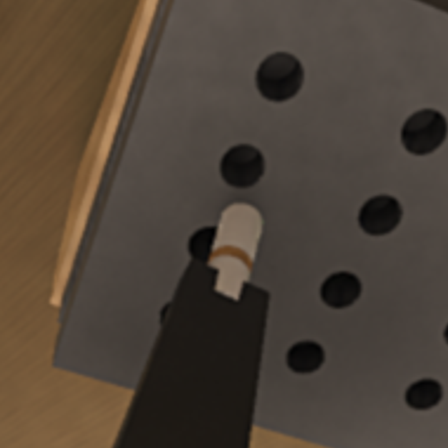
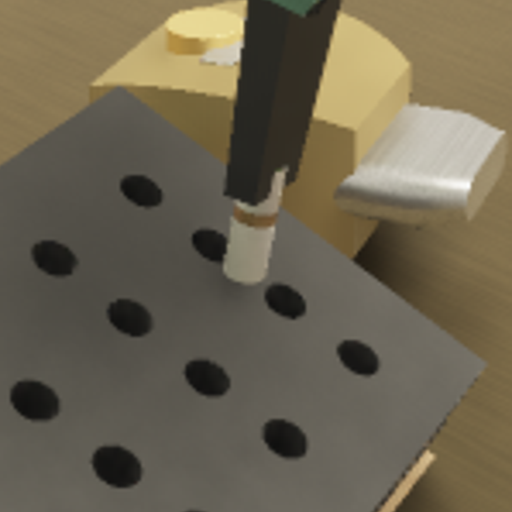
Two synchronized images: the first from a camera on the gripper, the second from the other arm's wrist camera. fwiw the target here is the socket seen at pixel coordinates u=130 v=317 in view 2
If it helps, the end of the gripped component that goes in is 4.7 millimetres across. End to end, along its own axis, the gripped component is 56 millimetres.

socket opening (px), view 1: x=340, y=290
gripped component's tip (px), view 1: x=242, y=219
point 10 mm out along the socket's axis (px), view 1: x=351, y=335
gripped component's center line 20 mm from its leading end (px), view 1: x=207, y=352
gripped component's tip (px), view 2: x=244, y=273
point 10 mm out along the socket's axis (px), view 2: x=166, y=251
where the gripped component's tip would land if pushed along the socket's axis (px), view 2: x=239, y=281
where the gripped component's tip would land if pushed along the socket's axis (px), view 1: x=241, y=213

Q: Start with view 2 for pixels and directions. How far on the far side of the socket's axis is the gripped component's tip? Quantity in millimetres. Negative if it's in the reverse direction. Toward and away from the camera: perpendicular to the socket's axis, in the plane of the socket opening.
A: +13.6

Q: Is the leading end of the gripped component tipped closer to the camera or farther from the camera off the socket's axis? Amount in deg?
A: 11.1° closer

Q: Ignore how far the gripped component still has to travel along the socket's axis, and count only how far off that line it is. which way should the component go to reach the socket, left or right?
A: left

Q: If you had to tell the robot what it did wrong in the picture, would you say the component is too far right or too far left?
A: I'd say it's too far right.

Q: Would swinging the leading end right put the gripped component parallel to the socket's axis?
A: no

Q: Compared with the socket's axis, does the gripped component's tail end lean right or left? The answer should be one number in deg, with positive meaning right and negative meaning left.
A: -17.3

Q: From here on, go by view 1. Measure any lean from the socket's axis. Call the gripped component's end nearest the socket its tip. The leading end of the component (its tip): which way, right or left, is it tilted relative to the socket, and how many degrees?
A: Right, 16.2°

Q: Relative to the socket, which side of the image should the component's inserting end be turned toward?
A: Left
